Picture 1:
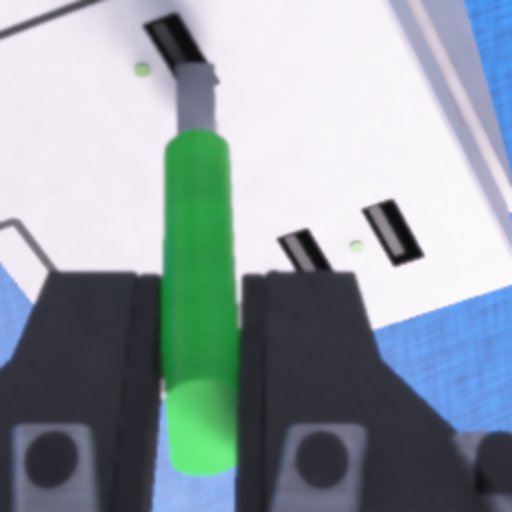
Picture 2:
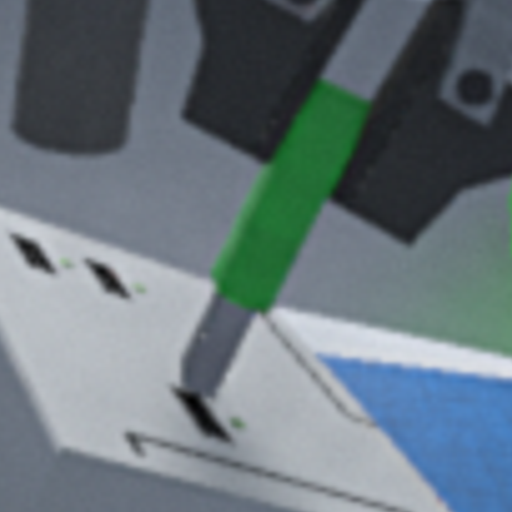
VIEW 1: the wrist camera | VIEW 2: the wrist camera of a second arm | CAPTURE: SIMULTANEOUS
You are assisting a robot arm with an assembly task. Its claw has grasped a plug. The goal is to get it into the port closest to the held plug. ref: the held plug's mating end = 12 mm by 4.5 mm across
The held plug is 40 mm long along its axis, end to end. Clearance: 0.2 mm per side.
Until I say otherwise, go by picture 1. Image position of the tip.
[197, 97]
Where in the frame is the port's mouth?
[181, 54]
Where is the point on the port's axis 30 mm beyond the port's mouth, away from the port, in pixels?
[172, 260]
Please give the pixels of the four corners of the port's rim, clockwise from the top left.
[140, 24], [177, 10], [221, 83], [185, 97]
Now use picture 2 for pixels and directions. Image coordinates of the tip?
[196, 381]
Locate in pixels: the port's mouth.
[201, 413]
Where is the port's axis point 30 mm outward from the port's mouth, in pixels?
[321, 196]
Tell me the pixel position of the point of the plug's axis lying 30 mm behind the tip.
[304, 160]
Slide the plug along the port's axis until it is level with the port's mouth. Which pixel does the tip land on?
[189, 393]
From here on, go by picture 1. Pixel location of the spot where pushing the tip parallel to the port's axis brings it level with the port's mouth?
[197, 87]
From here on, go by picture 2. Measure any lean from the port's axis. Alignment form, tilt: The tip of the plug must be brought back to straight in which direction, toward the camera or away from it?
The tip must be brought back 5° away from the camera.
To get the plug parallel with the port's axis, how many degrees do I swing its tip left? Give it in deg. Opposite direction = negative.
3
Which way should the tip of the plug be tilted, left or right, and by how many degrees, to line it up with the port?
Left, 3 degrees
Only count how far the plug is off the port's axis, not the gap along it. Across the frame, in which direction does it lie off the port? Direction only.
left
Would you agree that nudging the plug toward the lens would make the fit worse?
No
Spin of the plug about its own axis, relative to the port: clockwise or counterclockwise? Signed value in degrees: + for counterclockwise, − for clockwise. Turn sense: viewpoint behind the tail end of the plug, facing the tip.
-23
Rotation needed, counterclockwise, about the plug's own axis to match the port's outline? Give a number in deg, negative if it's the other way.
23
